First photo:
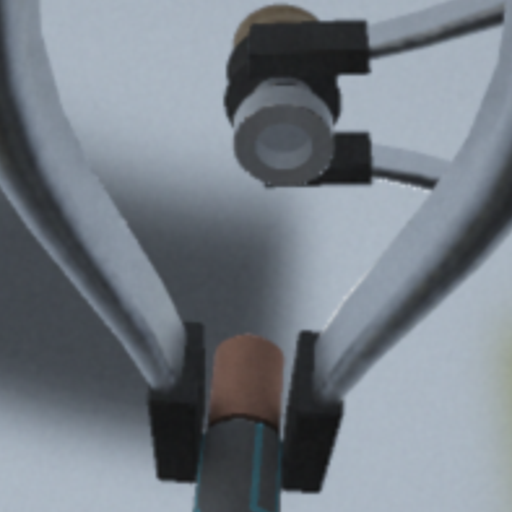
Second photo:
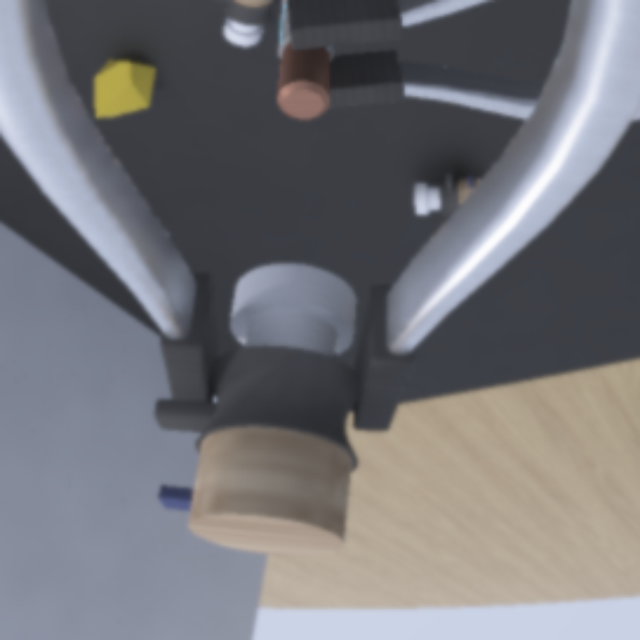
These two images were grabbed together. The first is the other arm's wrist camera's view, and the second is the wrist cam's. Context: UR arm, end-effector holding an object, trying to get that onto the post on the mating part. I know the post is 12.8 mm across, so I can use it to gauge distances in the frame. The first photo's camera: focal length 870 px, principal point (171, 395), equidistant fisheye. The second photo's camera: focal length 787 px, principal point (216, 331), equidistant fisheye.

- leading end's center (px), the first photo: (283, 146)
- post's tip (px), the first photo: (250, 351)
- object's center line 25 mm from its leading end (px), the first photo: (282, 90)
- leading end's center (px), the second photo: (295, 296)
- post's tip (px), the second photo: (303, 104)
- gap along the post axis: 59.6 mm
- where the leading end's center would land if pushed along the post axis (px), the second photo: (306, 91)
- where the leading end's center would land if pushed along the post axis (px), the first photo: (273, 349)

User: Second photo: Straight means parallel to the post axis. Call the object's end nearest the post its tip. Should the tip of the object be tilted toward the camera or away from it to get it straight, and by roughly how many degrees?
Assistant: Away from the camera, 2°

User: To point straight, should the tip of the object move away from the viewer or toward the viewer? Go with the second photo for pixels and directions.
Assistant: away

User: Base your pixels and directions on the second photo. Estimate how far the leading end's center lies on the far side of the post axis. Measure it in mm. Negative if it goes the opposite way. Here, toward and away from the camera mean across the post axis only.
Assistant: -4.4

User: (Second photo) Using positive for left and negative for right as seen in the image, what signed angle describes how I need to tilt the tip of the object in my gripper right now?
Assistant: 3°

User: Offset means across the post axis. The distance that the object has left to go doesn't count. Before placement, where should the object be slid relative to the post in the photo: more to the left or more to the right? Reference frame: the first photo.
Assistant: It should be slid more to the left.

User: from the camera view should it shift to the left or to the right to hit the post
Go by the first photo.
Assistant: to the left
